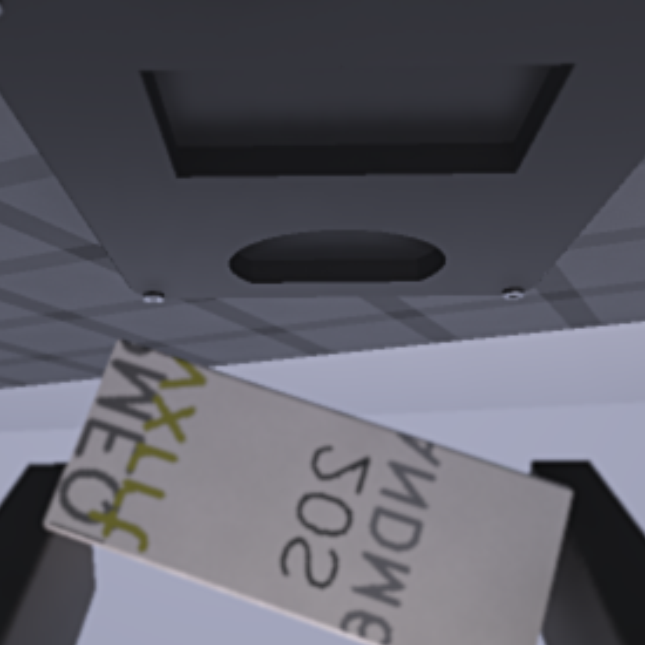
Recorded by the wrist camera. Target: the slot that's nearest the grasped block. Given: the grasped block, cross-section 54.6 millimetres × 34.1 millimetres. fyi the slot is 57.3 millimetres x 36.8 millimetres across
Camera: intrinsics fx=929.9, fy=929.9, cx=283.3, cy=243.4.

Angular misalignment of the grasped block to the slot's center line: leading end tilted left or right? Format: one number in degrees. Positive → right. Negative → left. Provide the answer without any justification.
19
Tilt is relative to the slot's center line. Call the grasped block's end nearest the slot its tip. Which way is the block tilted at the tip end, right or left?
Right
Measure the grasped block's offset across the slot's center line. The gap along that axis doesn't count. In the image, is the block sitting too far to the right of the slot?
No
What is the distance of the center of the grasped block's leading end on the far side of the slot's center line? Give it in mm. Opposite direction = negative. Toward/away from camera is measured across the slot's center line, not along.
-2.5
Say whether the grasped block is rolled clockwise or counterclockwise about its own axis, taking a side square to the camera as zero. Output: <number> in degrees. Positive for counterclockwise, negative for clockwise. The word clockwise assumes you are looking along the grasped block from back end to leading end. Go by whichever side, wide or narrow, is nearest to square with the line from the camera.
1
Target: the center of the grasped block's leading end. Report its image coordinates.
(334, 430)
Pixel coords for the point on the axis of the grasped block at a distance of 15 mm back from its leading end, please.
(298, 543)
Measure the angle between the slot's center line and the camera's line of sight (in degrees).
64
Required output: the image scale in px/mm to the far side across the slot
2.9
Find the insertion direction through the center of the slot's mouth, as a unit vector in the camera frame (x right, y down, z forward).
[0.00, -0.95, 0.32]
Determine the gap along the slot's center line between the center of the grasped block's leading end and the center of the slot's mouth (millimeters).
45.1
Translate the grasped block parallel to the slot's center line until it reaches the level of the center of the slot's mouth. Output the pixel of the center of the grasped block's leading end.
(327, 121)
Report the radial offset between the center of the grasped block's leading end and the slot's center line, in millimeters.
4.2
